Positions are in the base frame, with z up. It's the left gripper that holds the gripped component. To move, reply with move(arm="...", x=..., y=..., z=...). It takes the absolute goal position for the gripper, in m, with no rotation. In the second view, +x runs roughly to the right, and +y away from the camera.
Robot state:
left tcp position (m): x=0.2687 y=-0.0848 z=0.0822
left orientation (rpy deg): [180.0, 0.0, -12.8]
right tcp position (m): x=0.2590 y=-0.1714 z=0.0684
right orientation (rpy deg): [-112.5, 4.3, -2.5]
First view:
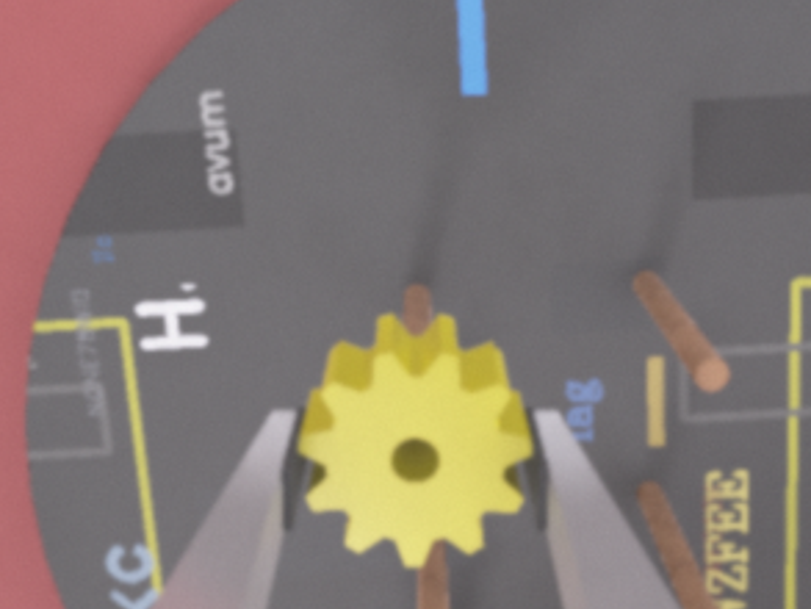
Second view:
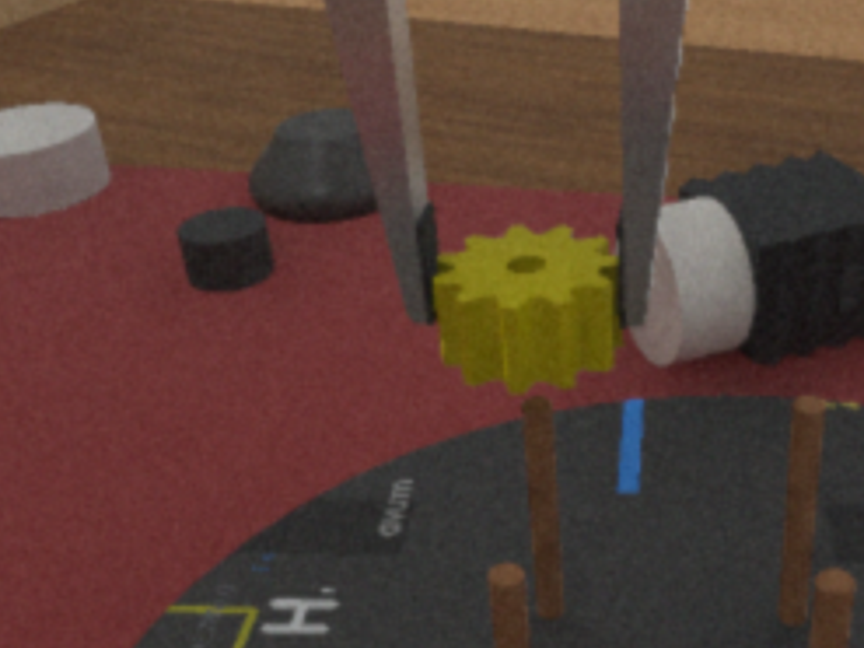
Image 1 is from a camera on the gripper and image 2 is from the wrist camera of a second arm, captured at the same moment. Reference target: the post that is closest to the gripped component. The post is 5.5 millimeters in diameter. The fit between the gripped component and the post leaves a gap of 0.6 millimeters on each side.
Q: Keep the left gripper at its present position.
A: move(arm="left", x=0.2687, y=-0.0848, z=0.0822)
